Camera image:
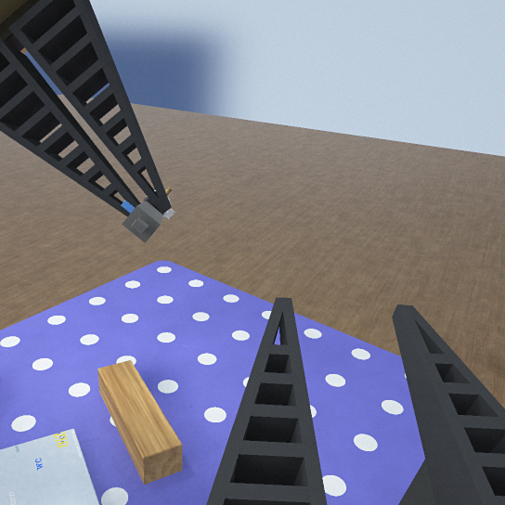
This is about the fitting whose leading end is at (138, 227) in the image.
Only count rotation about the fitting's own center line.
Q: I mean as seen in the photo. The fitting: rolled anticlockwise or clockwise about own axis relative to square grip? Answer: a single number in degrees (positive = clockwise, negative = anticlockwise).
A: -11
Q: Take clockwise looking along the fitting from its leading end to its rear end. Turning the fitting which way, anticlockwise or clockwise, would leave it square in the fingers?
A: clockwise
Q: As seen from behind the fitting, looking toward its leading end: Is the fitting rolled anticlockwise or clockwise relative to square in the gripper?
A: clockwise
